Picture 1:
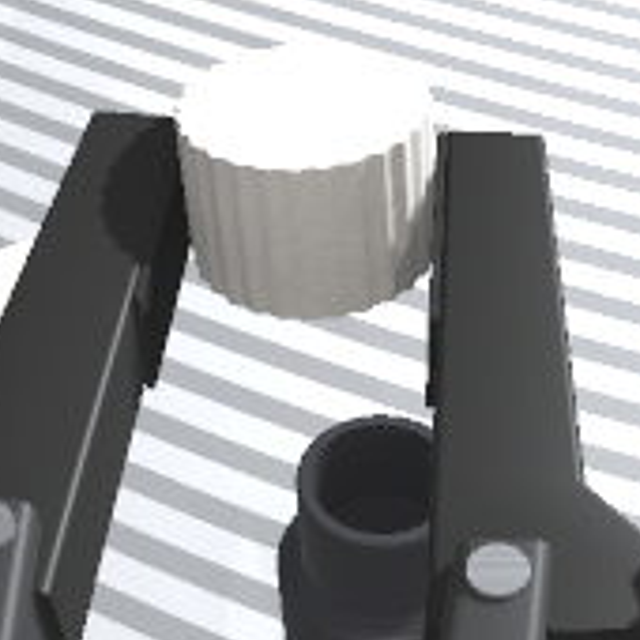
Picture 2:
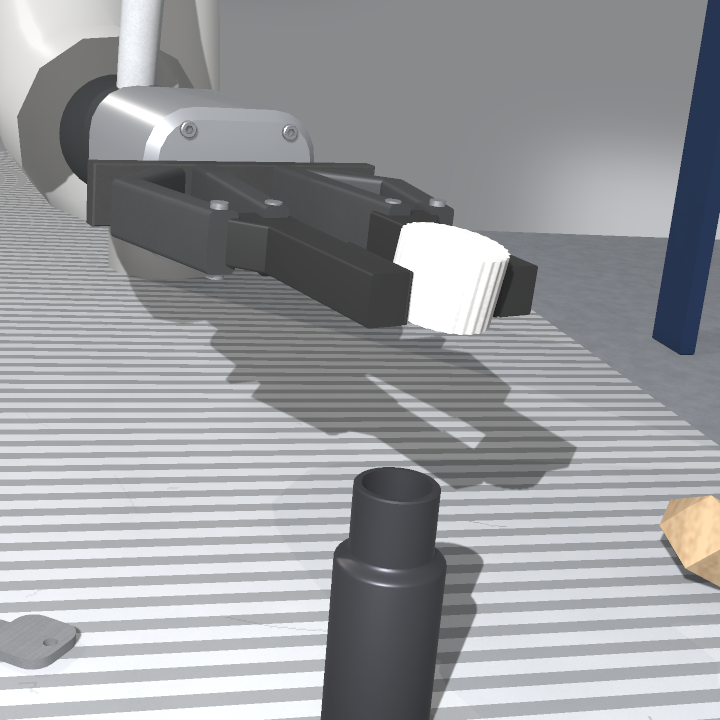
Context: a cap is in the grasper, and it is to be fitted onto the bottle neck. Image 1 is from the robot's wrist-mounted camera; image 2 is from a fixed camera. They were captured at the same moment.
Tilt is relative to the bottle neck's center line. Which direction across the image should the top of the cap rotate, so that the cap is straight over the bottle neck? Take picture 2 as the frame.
Left
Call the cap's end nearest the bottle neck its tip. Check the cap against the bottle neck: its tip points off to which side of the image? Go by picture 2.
Left
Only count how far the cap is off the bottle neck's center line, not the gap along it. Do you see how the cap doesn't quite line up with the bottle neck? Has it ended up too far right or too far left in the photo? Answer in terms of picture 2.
It's ended up too far right.
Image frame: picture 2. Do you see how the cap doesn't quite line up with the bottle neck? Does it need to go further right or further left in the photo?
It needs to go further left.
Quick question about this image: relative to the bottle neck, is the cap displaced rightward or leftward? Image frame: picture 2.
It's displaced rightward.
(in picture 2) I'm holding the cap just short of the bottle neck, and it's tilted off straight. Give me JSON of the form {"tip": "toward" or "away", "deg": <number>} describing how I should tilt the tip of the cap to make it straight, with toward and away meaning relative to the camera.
{"tip": "toward", "deg": 5}
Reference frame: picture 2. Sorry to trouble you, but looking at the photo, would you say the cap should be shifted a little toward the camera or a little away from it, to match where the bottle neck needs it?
toward
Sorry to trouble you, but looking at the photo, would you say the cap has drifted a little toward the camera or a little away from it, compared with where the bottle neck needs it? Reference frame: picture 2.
away
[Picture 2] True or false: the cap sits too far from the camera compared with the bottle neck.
True
